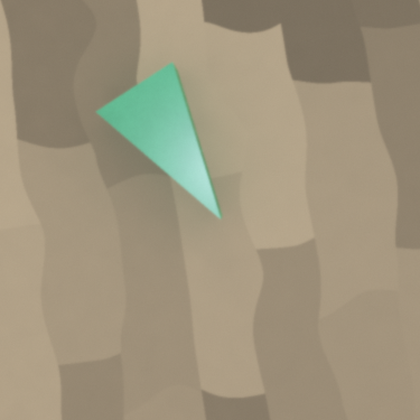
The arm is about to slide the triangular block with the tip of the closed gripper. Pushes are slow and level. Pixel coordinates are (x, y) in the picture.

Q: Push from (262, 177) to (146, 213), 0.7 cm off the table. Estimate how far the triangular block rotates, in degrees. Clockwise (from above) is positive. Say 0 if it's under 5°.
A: 55
